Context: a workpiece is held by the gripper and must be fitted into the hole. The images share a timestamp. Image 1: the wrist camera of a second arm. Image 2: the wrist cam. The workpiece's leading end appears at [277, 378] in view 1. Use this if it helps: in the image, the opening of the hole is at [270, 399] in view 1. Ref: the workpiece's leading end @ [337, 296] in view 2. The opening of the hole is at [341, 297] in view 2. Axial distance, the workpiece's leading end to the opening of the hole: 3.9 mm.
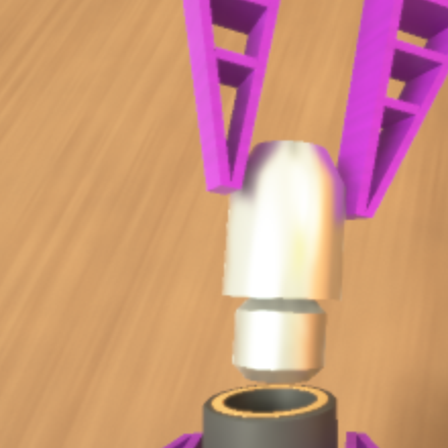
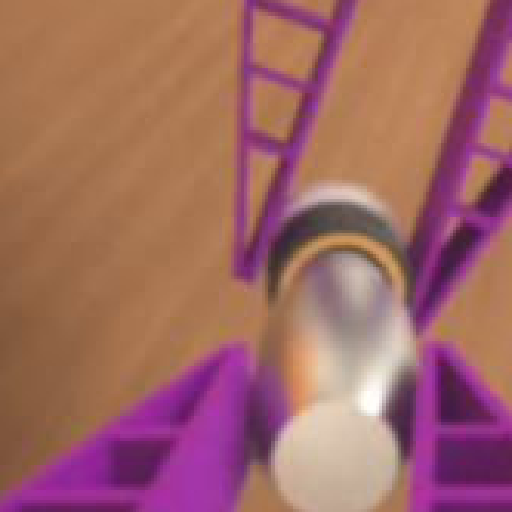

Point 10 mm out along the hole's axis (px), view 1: [270, 342]
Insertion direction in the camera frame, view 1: [0.02, 0.99, -0.10]
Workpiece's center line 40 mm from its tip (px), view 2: [335, 452]
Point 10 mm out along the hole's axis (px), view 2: [347, 321]
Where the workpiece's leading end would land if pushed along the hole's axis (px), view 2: [335, 287]
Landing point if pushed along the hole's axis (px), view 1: [278, 401]
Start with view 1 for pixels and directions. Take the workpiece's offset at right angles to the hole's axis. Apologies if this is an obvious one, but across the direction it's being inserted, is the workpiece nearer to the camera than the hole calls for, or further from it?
nearer
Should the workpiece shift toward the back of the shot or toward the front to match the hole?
Toward the back
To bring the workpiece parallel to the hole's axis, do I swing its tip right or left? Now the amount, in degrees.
Right, 3.7 degrees
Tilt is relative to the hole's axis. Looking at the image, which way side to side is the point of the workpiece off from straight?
Left
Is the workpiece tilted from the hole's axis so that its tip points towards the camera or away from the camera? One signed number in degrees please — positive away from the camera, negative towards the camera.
-5.7
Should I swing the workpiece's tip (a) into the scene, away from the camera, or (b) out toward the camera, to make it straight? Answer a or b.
a
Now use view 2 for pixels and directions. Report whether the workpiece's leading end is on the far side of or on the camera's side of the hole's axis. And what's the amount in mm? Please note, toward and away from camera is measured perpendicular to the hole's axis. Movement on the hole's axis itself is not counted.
Camera's side, 2 mm
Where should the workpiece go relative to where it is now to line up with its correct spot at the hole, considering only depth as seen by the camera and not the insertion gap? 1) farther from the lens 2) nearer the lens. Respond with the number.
1
